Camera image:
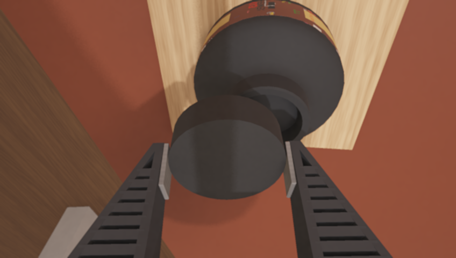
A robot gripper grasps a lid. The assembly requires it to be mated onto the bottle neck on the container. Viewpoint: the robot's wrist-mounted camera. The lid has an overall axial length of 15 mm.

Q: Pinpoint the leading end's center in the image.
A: (226, 138)

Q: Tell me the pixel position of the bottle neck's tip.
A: (265, 123)

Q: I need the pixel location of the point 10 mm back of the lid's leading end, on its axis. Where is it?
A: (227, 155)

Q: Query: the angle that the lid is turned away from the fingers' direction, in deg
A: 12

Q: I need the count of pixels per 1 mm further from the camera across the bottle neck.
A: 1.6

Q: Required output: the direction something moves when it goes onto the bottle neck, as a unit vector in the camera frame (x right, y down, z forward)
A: [0.11, -0.67, 0.73]

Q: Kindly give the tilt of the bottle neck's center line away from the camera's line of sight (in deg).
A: 41

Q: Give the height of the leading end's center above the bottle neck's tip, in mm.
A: 15.7

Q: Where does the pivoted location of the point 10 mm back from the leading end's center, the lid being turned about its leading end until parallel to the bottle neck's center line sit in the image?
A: (224, 156)

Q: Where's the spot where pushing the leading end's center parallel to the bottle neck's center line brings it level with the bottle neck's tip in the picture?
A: (230, 115)

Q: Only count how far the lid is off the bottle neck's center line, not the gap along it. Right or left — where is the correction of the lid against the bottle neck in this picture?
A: Right

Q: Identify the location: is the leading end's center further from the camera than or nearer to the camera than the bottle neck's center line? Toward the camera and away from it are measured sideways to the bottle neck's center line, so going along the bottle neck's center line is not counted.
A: nearer

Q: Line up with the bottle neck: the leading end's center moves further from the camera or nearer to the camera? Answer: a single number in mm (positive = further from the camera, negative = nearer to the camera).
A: 3.5

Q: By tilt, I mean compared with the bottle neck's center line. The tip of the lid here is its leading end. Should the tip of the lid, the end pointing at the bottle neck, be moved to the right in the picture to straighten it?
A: Yes

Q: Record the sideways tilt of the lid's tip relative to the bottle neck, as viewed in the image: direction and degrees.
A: Left, 7°
